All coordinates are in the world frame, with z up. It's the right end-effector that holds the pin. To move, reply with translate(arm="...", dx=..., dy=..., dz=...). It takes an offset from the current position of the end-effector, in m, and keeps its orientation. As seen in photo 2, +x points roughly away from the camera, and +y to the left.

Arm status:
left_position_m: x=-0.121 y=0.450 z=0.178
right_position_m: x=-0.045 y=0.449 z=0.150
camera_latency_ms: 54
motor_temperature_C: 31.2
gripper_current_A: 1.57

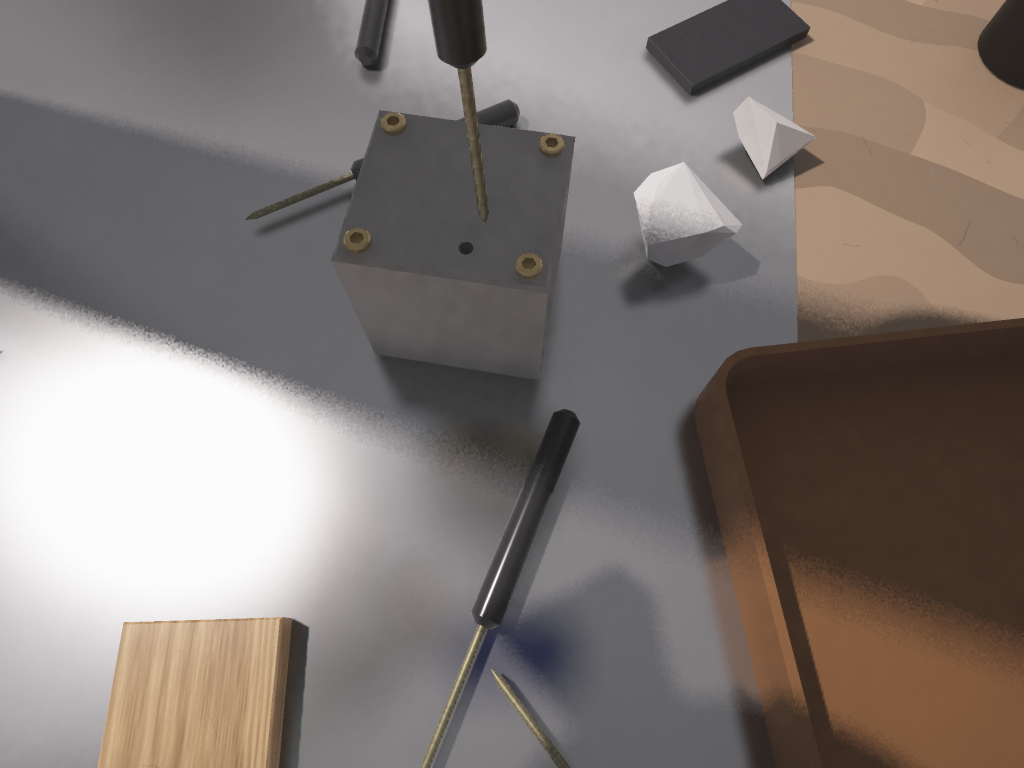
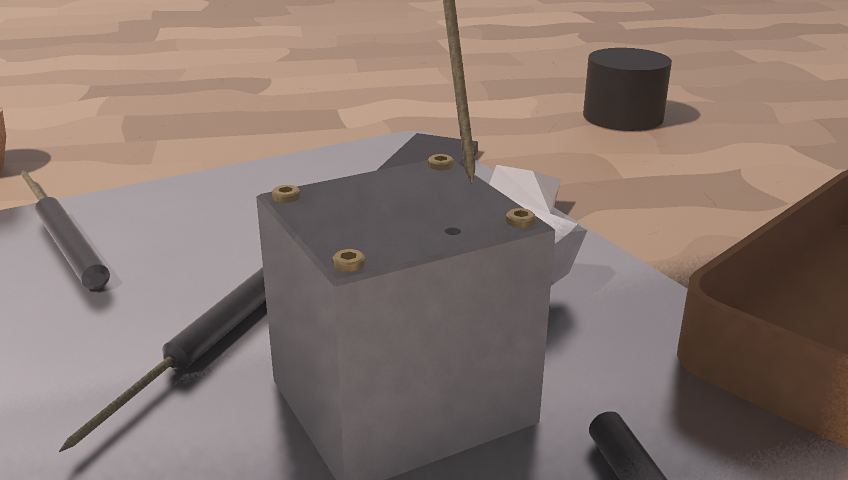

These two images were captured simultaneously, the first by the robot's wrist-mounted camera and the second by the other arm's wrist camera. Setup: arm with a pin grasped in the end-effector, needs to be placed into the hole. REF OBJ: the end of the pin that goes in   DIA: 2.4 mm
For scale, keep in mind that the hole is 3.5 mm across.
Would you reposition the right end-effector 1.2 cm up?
translate(arm="right", dx=0.000, dy=0.000, dz=0.012)
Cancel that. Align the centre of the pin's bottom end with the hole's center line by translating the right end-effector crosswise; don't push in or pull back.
translate(arm="right", dx=-0.003, dy=0.004, dz=0.000)
